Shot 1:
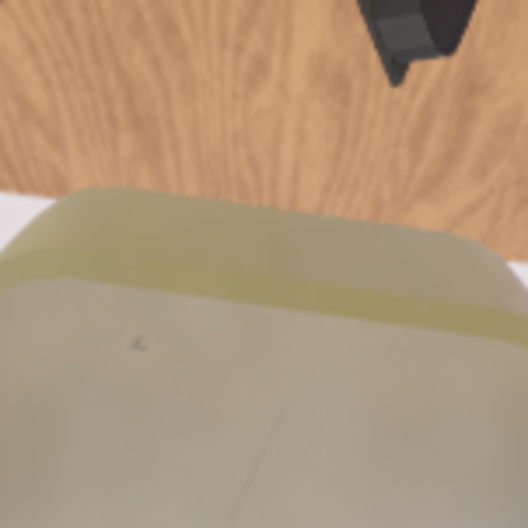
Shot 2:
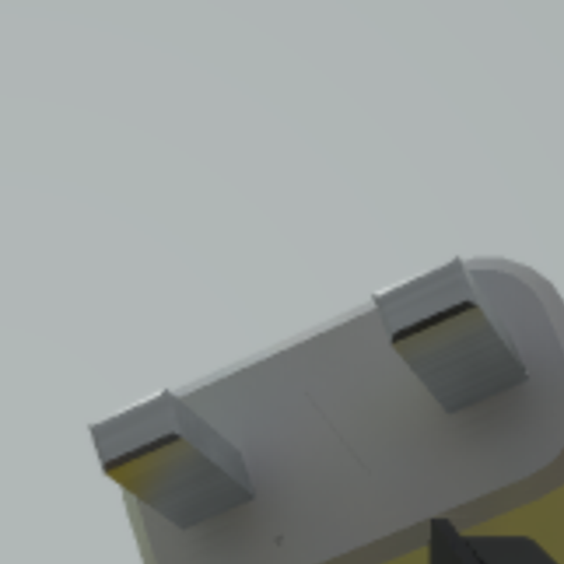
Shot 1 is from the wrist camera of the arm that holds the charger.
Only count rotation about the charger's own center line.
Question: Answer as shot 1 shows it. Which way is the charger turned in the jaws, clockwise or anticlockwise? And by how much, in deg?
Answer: 7° clockwise
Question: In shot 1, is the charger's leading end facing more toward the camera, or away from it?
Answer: away
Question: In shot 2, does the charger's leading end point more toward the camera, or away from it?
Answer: toward
